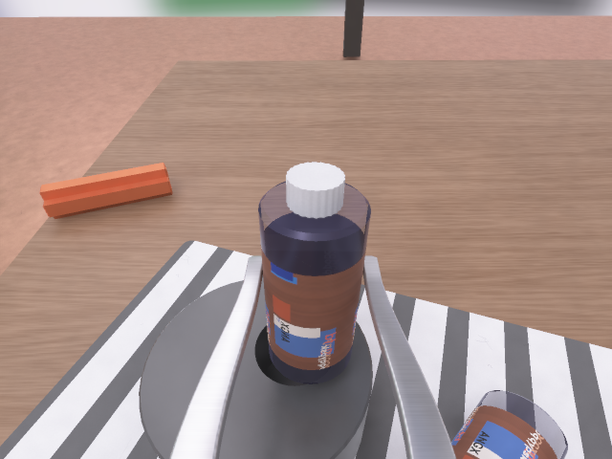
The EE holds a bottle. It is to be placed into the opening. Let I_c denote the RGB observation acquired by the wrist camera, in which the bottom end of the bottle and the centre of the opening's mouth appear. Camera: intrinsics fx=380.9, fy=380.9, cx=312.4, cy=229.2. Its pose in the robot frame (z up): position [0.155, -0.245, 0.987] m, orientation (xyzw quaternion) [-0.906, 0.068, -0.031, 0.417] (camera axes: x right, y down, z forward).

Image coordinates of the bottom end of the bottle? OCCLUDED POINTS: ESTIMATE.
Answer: (310, 348)
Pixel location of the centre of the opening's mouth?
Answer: (295, 346)
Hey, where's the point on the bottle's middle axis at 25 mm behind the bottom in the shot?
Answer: (311, 318)
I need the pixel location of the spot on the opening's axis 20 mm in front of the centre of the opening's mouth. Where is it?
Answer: (294, 326)
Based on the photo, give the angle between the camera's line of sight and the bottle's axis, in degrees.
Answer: 36
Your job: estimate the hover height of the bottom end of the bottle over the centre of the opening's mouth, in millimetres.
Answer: 8.1
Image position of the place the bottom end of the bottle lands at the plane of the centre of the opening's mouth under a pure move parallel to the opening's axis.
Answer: (310, 356)
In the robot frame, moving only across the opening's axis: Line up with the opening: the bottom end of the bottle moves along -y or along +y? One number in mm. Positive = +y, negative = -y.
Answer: +7.3
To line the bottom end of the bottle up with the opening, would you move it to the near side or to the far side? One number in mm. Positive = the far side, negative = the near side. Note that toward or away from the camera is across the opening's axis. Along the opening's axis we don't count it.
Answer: +6.5
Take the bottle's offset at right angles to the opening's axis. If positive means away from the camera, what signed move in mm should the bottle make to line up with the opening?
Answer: +6.5 mm
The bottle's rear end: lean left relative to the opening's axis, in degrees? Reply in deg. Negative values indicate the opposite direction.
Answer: -1
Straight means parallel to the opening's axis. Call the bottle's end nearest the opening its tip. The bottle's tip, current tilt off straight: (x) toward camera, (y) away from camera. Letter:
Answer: x
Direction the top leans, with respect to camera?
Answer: Away from the camera.
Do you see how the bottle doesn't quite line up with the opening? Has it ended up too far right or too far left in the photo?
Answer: It's ended up too far right.
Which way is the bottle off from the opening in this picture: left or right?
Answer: right
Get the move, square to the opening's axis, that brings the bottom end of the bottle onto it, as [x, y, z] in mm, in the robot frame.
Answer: [-7.5, 7.3, 0.0]
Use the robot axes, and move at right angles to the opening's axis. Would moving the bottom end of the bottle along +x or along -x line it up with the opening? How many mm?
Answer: 7.5 mm -x
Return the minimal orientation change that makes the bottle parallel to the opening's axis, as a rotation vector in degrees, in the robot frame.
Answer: [3, -2, 0]
